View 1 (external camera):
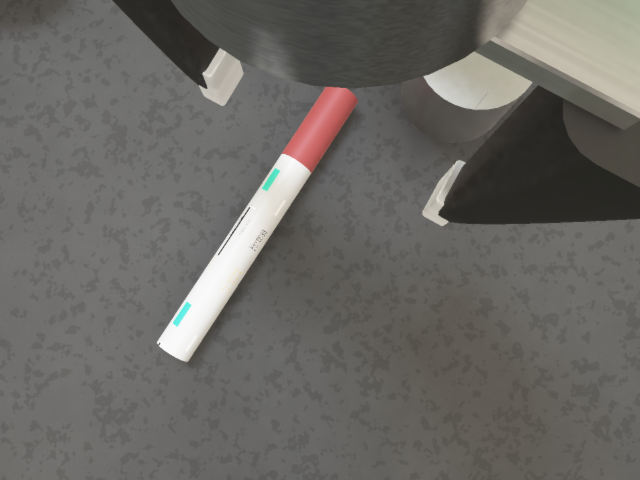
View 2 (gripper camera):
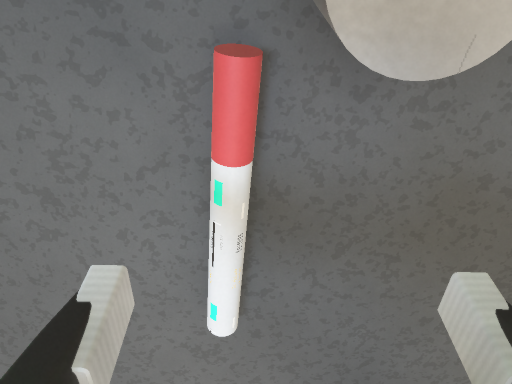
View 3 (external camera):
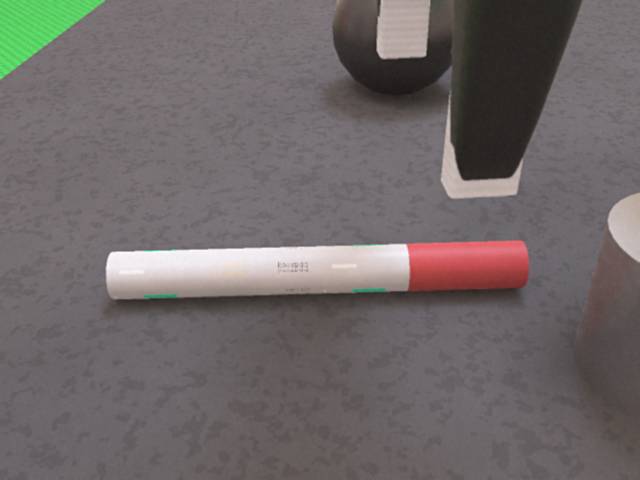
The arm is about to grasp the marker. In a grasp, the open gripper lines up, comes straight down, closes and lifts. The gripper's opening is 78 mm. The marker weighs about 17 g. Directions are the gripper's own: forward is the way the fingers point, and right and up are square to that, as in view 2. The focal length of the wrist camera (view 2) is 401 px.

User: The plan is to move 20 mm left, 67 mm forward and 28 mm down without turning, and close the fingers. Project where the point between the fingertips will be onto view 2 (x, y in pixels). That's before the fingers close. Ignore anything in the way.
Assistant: [227, 214]

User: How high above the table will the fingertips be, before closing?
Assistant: 7 mm

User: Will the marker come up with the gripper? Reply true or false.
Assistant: true

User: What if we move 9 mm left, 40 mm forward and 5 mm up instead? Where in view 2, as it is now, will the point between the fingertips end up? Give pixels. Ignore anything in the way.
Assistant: [253, 183]

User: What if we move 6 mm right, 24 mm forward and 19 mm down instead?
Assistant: [298, 275]
